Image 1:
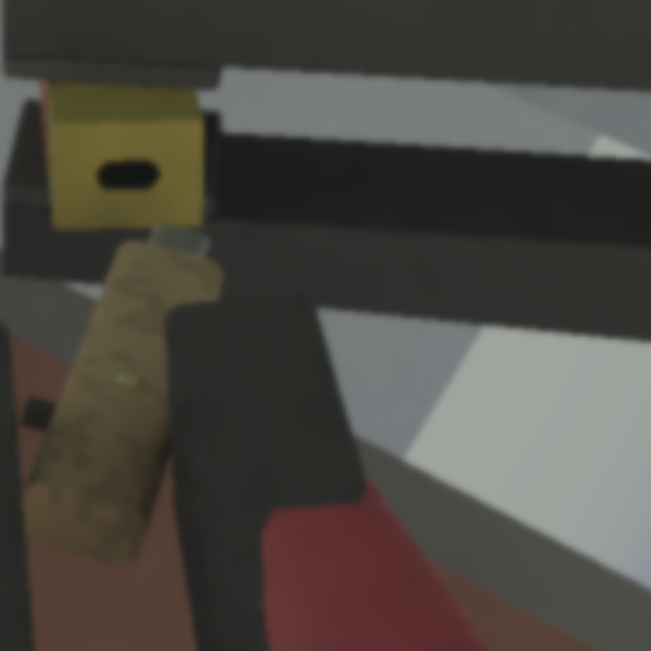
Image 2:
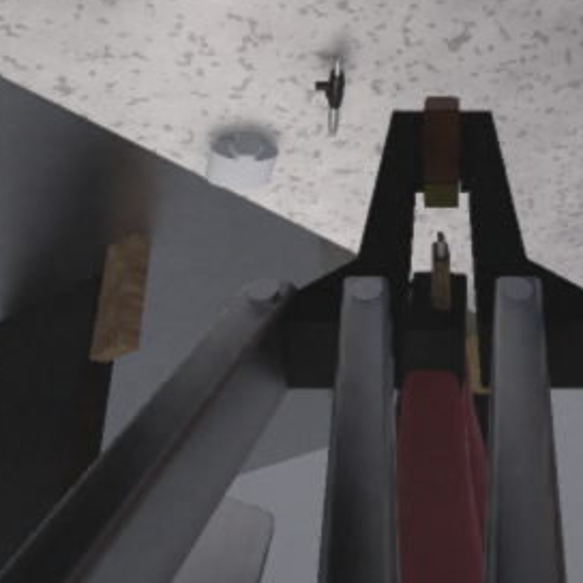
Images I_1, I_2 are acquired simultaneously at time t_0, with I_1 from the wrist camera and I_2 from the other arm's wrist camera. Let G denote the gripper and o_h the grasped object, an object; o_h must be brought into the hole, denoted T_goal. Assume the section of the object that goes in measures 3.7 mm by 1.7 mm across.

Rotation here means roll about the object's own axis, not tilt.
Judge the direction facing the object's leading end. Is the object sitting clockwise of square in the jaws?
No
